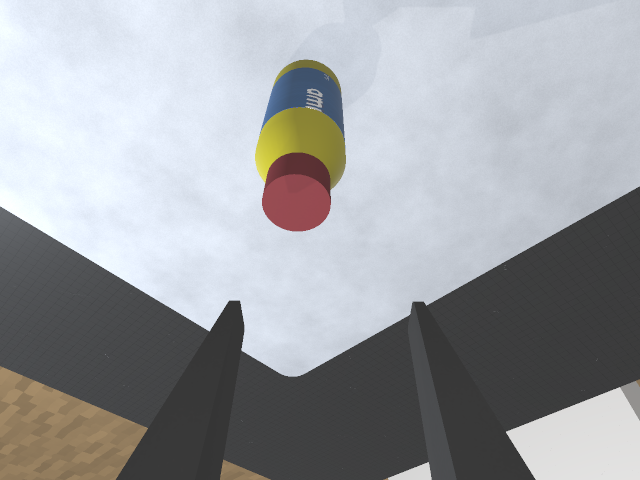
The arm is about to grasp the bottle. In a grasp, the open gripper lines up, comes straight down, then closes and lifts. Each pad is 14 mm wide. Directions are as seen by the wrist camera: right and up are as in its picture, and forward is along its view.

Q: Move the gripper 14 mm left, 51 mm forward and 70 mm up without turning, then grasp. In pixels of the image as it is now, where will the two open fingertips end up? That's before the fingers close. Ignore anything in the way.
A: [231, 127] and [352, 127]

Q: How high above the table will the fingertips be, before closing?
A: 95 mm

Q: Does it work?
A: No
